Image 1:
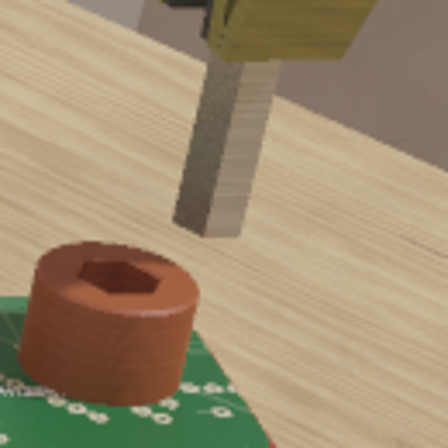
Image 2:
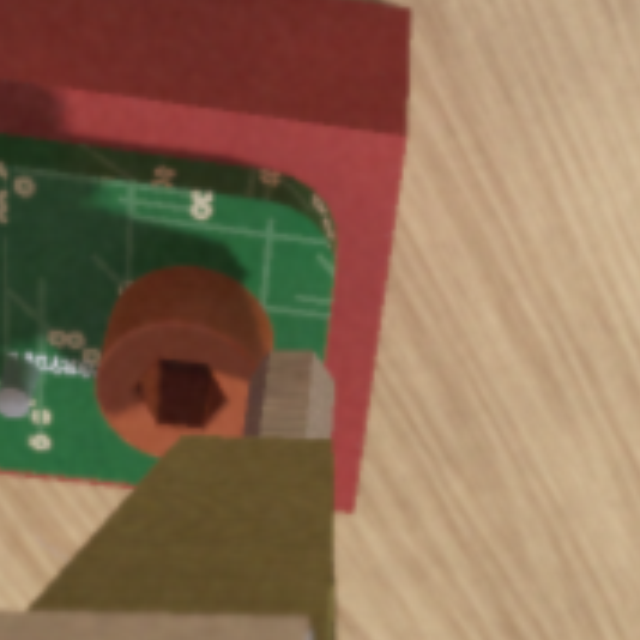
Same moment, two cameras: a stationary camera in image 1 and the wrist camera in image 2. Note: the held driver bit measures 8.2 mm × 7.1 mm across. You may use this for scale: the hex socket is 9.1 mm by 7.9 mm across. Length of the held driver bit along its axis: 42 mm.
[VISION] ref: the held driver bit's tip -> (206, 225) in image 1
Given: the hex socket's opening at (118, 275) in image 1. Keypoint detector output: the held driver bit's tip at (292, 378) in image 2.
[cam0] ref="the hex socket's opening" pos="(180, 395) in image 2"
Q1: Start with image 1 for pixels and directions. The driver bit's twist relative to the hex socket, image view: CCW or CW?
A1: CCW
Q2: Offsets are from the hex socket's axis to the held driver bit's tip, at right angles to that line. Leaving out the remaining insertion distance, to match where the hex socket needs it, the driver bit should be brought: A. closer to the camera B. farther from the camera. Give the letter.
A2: A
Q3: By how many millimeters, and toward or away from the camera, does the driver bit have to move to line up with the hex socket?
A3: 10 mm toward the camera.
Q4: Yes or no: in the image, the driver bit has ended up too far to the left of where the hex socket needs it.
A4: No
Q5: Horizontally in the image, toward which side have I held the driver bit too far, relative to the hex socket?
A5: The right.
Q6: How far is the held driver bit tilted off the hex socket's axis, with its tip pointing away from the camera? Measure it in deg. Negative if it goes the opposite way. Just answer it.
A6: 0
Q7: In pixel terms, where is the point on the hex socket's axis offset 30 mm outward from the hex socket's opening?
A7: (175, 6)
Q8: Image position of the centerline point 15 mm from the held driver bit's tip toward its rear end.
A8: (237, 93)
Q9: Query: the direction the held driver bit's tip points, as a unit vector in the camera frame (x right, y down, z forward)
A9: [-0.09, 0.86, 0.50]
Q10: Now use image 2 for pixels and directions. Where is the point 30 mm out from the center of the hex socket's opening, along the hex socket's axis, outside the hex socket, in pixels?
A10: (143, 590)
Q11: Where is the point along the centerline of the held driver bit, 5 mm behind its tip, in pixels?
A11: (289, 408)
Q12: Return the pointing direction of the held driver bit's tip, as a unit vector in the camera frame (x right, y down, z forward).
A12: [-0.05, -0.64, 0.76]
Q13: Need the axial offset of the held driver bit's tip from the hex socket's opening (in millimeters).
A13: 3 mm
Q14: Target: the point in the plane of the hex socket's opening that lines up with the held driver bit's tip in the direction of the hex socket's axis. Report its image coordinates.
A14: (294, 359)
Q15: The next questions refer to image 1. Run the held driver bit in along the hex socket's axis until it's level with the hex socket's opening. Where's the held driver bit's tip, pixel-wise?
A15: (200, 253)
